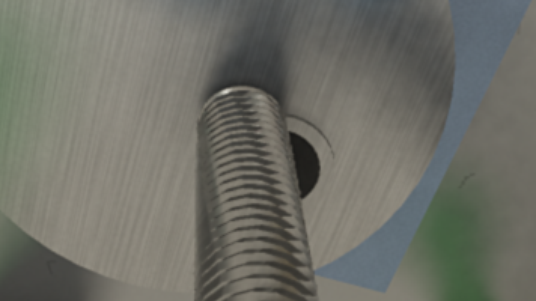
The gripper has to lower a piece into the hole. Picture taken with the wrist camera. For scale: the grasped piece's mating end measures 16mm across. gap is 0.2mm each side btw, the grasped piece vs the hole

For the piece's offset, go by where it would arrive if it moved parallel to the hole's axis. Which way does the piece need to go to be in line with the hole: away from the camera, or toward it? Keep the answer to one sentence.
It needs to go away from the camera.

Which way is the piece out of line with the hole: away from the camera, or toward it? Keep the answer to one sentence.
It is out of line toward the camera.

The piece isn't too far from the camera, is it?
No, it isn't.

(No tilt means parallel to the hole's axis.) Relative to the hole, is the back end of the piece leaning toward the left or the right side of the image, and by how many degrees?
Toward the right side, 4 degrees

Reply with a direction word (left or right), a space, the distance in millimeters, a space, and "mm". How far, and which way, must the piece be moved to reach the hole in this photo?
right 6.4 mm

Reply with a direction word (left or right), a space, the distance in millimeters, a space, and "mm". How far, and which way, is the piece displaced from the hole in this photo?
left 6.4 mm
